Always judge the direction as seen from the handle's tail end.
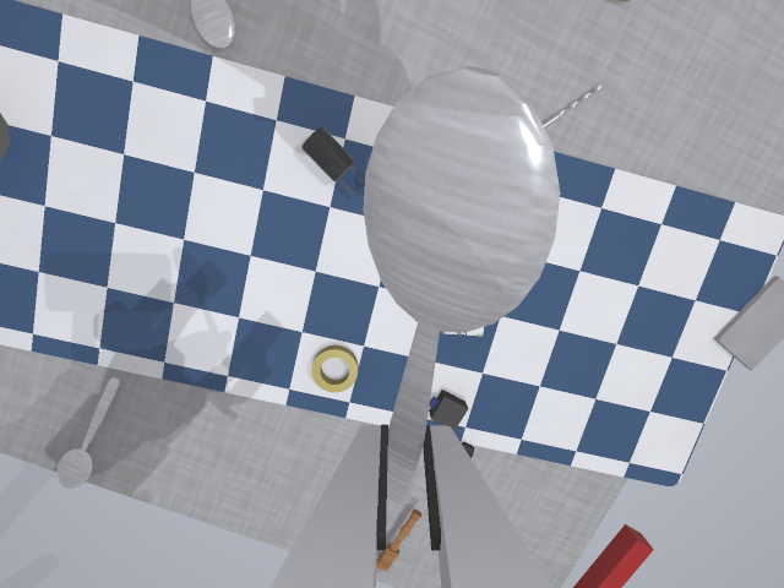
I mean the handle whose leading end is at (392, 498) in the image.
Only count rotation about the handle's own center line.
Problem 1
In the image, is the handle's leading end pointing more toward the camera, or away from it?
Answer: Away
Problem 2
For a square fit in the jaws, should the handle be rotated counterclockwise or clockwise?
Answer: Counterclockwise
